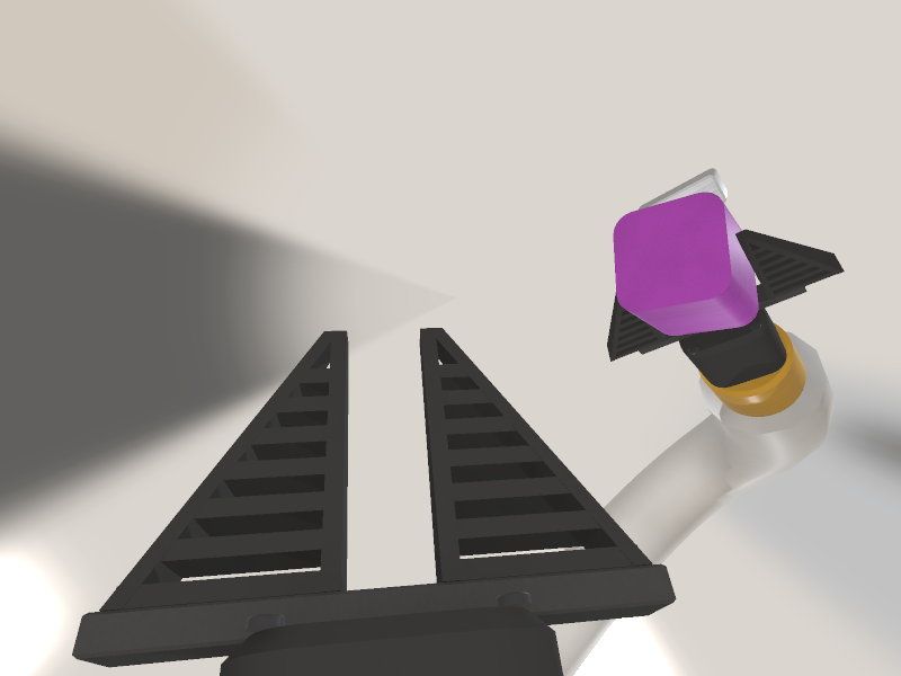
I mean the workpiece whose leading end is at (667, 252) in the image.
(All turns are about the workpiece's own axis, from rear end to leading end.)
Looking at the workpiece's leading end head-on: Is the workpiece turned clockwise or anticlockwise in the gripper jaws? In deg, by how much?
15° clockwise

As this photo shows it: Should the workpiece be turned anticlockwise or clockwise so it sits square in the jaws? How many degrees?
15° anticlockwise

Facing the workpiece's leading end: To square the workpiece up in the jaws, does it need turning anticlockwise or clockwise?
anticlockwise

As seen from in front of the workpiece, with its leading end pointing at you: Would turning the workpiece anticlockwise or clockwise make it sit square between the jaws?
anticlockwise
